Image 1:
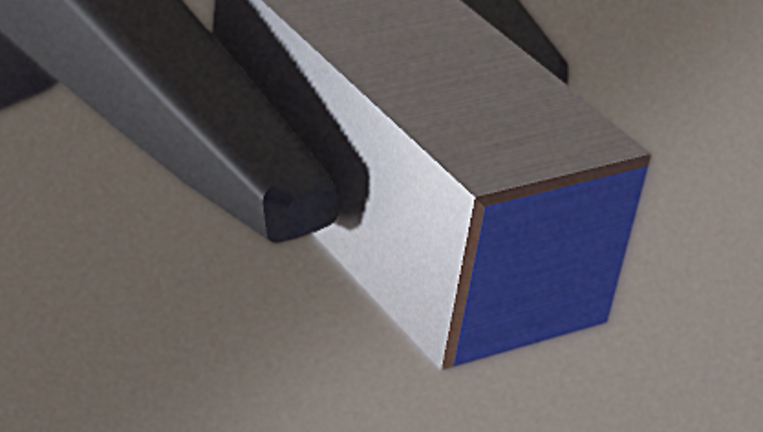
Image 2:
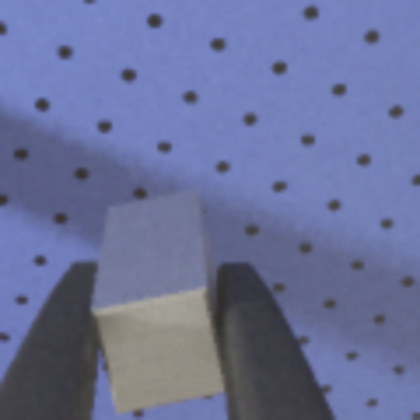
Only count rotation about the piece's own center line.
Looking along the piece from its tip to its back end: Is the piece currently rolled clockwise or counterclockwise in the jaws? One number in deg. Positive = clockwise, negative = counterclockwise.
13
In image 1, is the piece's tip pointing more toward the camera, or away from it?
Toward
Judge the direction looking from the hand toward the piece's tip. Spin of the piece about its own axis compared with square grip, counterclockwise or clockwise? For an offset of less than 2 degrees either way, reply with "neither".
Counterclockwise
